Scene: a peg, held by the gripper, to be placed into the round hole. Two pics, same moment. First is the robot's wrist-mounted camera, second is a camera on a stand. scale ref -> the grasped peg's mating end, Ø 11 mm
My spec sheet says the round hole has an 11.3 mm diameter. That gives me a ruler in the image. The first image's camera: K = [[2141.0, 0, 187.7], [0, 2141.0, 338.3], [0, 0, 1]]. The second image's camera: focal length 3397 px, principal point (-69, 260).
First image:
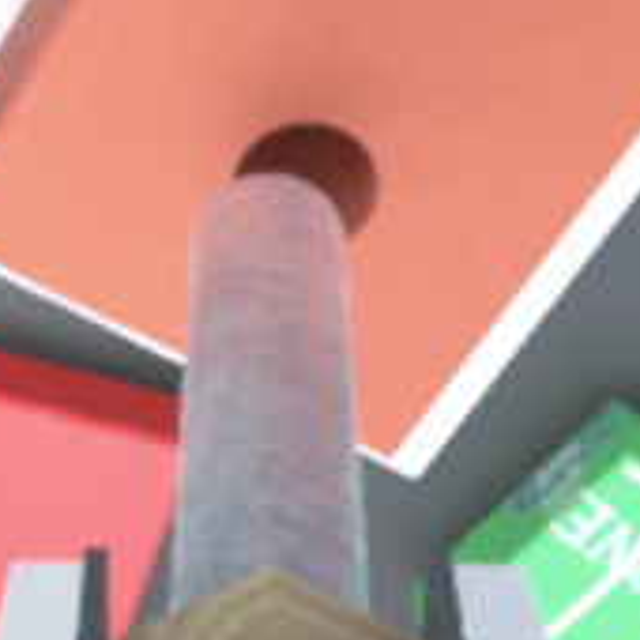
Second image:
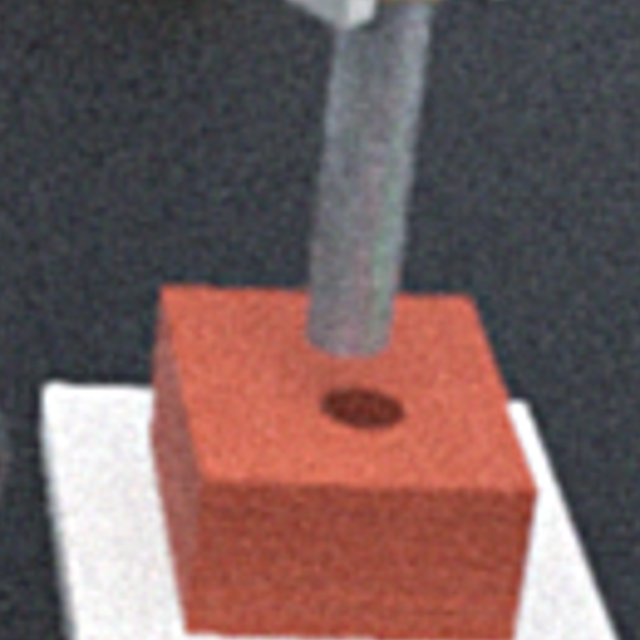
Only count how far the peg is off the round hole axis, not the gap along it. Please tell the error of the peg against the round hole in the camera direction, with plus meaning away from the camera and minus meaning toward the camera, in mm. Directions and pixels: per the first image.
-1.5 mm
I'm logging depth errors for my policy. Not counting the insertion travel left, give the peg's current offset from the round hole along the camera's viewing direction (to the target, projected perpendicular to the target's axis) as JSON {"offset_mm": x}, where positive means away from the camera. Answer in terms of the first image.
{"offset_mm": -1.5}
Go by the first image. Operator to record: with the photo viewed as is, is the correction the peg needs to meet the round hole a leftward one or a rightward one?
Rightward
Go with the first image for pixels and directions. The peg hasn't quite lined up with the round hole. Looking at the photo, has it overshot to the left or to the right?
It has overshot to the left.
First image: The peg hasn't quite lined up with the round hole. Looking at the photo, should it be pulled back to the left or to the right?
It should be pulled back to the right.
